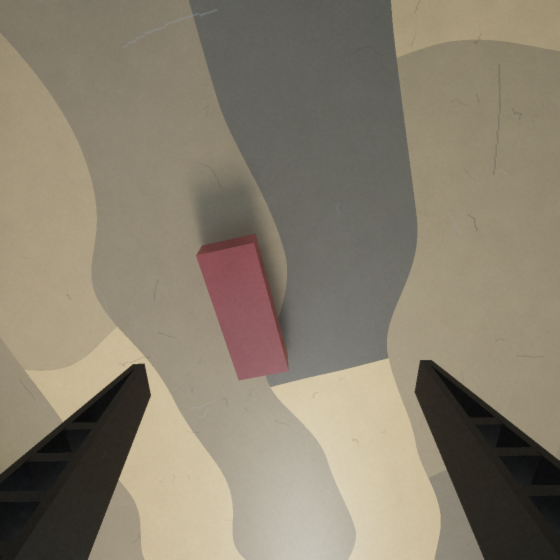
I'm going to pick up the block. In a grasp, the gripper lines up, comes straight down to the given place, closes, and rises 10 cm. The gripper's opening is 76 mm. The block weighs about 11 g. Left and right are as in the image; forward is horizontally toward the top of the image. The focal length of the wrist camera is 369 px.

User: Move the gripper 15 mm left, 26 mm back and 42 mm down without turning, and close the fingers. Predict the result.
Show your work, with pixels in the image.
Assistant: Open fingertips: (152, 363) and (336, 360)
Their height above the table: 4 mm
Way in: clear.
The fingers overlap it by 7 mm from their tips.
Width at the pads: 20 mm
Once gripped, the pads press on it head-on.
Weight: about 11 g
Center of mass: (246, 310), 25 mm horizontally from the middle of where it's gripped
The pads can hold that.
Answer: It's held firmly, and lifts cleanly.
